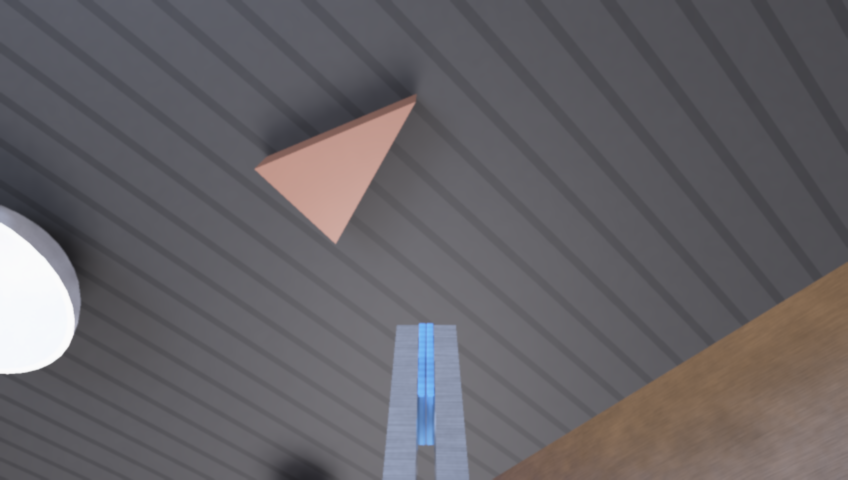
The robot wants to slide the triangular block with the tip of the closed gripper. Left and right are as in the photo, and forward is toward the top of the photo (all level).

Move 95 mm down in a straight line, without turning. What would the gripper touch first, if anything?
Nothing
